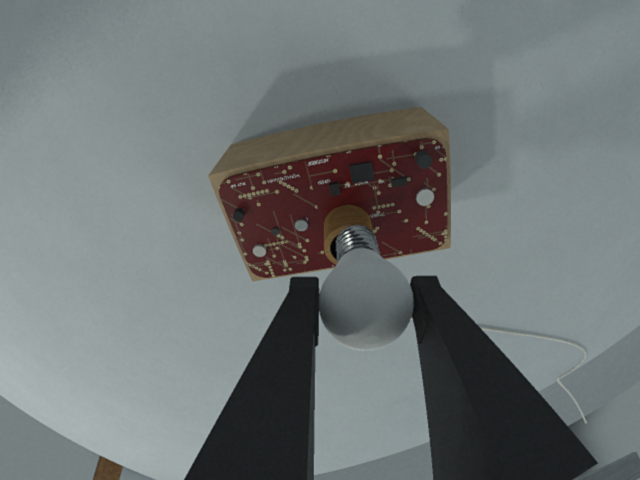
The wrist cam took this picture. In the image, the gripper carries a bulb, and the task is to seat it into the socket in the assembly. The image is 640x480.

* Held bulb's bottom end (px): (355, 240)
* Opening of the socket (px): (350, 247)
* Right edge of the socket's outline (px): (370, 245)
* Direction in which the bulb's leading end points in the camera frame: [-0.02, -0.58, 0.81]
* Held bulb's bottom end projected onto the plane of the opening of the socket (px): (354, 234)
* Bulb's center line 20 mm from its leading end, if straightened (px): (361, 279)

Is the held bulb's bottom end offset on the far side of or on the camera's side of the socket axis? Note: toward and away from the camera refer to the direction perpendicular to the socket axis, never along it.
Camera's side

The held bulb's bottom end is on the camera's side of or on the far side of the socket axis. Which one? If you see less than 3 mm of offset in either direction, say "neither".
Camera's side

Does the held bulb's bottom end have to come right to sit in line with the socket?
No

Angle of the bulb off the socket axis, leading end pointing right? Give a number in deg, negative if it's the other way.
-1
